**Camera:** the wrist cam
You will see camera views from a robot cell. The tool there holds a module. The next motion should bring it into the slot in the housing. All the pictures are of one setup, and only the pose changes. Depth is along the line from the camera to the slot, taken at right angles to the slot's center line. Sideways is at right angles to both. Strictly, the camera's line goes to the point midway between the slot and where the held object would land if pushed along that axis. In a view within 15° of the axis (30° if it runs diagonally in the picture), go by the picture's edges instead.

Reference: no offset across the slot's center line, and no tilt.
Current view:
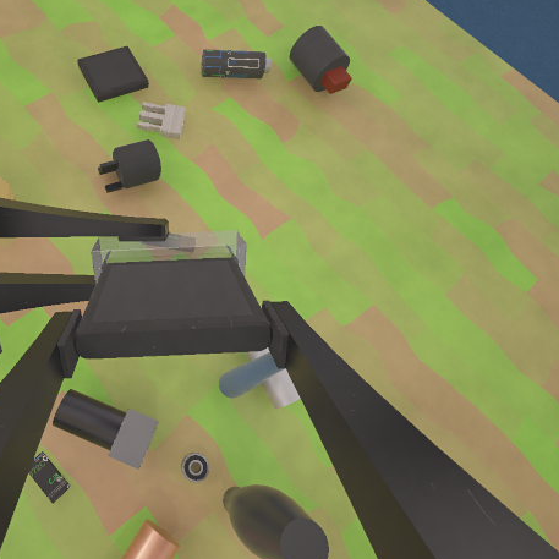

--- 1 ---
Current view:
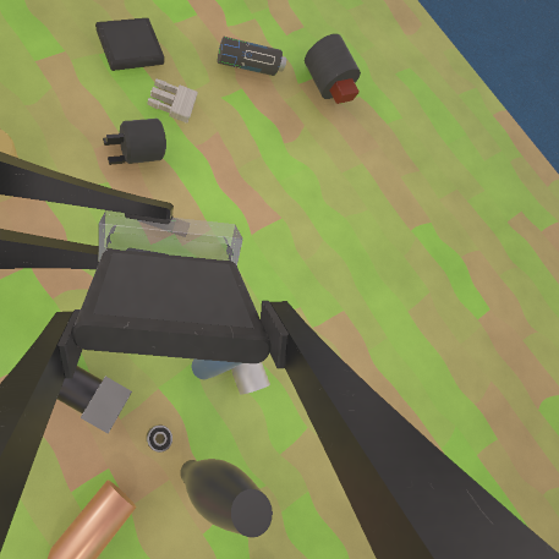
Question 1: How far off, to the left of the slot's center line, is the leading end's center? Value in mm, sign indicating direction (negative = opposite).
0
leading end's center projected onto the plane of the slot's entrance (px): (169, 250)

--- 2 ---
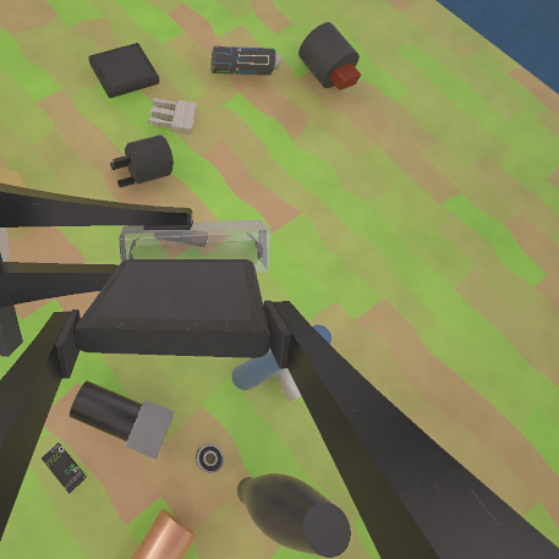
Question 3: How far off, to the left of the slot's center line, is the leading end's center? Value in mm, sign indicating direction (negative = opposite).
5
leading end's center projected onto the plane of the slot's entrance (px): (184, 263)

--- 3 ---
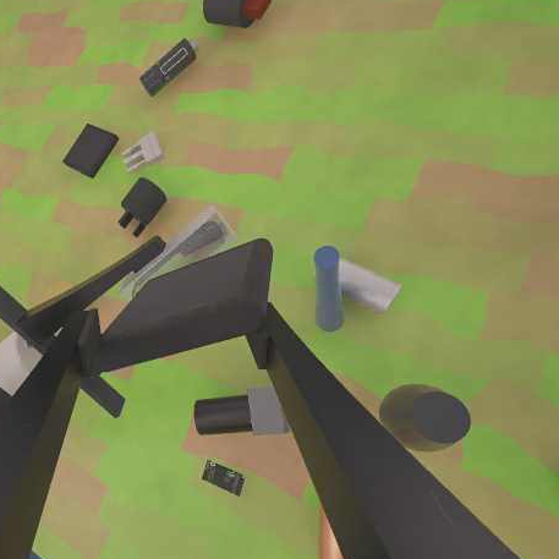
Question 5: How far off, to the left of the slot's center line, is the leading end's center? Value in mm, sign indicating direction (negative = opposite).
-14
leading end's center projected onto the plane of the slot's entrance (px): (200, 248)

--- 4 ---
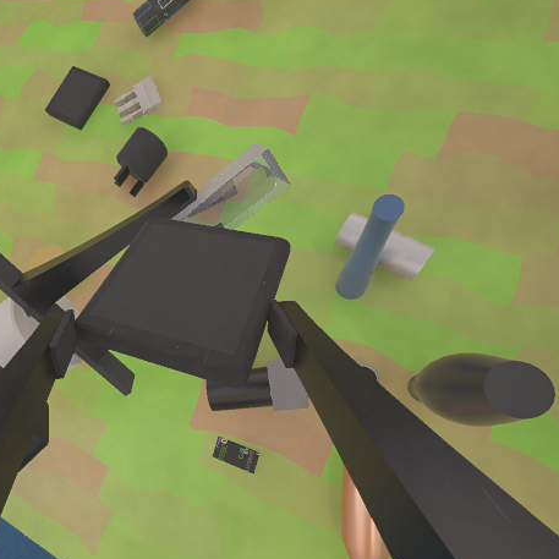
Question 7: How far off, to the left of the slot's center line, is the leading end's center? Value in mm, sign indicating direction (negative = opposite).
3
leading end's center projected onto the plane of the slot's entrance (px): (208, 222)

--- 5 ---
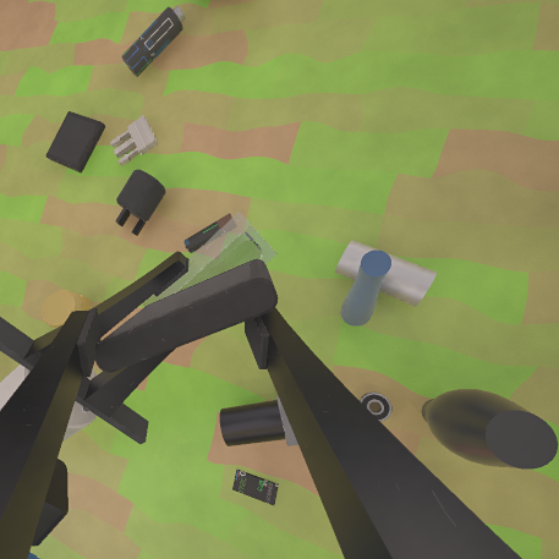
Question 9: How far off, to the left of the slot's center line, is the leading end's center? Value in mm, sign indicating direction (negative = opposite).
2
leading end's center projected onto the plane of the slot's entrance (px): (201, 287)

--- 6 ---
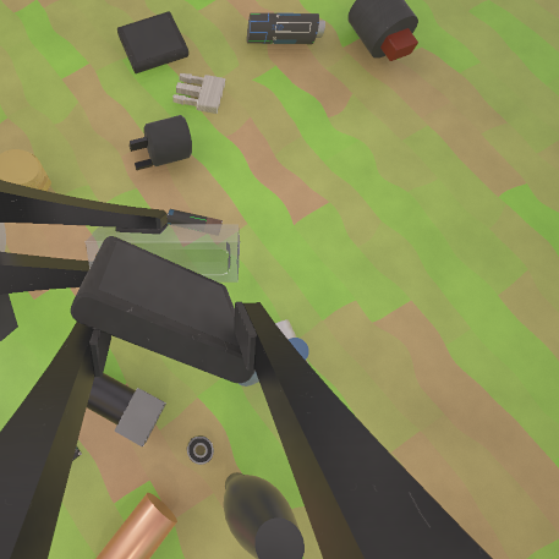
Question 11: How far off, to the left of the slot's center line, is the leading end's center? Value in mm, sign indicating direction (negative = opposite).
-3
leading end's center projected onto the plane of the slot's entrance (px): (166, 267)

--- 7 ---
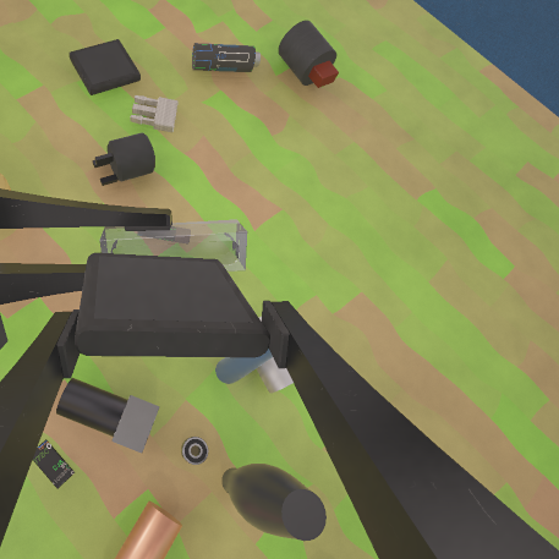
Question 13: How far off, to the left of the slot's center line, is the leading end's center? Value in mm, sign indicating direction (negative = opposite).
9
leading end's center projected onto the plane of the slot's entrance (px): (155, 256)
